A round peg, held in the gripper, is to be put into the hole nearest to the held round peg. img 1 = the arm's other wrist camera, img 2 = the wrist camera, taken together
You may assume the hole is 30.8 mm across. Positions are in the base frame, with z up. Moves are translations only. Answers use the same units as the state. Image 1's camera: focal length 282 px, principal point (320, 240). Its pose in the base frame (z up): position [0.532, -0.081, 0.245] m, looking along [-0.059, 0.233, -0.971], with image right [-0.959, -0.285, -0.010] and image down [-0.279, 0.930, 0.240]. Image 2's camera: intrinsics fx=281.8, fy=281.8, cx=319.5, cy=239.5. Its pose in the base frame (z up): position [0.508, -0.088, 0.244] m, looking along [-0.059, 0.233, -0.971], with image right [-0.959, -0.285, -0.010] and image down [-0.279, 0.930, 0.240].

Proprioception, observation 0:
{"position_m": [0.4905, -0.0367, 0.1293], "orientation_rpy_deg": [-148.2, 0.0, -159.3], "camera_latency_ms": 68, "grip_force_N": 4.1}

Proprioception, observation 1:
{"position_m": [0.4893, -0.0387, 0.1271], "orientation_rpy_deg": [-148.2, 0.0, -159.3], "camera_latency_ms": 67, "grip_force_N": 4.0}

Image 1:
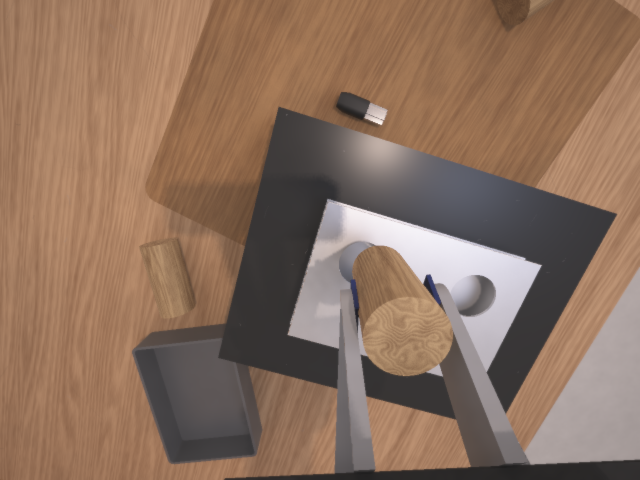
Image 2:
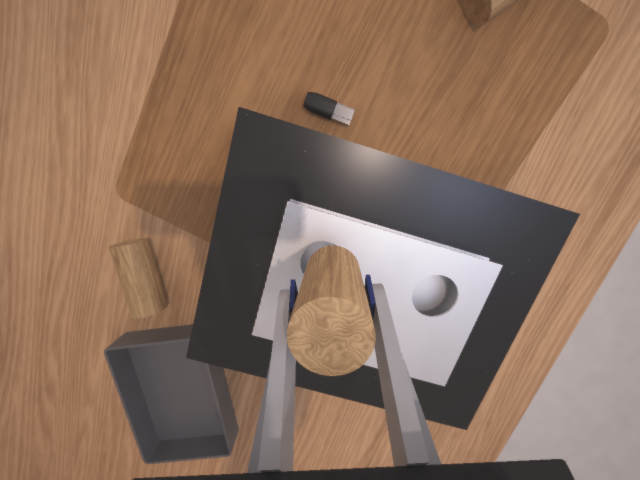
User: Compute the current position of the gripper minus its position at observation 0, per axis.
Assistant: [-0.0012, -0.0020, -0.0022]
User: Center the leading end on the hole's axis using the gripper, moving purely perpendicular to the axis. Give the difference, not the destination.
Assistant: [0.0030, 0.0074, 0.0000]
